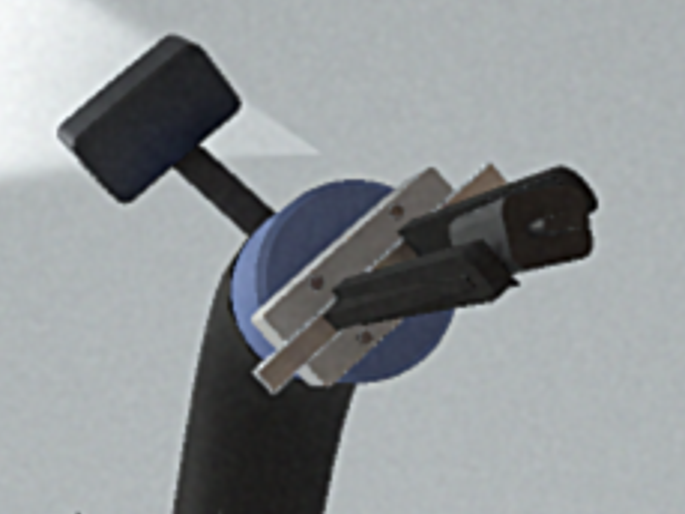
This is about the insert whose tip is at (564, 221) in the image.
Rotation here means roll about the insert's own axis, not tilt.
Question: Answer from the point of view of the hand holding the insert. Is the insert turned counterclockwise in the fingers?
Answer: Yes

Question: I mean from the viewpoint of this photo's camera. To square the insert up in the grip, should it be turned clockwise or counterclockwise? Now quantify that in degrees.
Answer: 28.9° counterclockwise
